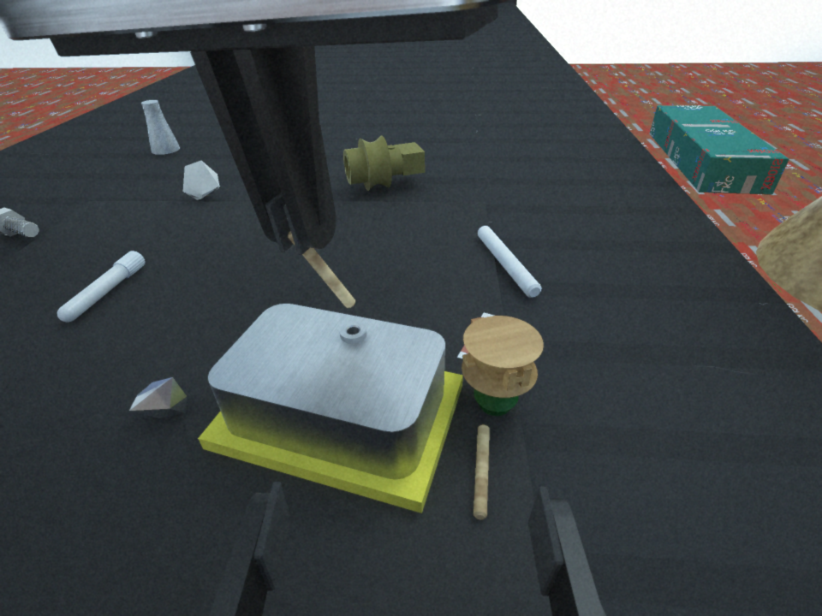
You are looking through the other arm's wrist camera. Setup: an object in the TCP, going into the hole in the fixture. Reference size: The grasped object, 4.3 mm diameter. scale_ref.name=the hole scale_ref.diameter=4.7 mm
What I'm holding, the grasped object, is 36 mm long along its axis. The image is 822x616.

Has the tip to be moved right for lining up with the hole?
No

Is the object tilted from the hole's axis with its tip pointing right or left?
Right

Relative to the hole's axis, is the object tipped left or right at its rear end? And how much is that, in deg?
27 deg left

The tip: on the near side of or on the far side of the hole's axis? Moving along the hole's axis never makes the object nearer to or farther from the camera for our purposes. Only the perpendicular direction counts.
Far side

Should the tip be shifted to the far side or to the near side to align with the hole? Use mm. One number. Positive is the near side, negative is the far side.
4.5
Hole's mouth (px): (352, 329)
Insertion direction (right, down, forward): [0.02, 0.79, 0.61]
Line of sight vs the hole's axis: 51 deg
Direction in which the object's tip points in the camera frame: [0.47, 0.66, 0.59]

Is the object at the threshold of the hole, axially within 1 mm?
No
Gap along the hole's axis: 8.4 mm
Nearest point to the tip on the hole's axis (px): (350, 312)
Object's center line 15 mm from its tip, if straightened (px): (347, 270)
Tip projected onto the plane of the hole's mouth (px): (353, 322)
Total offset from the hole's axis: 4.5 mm
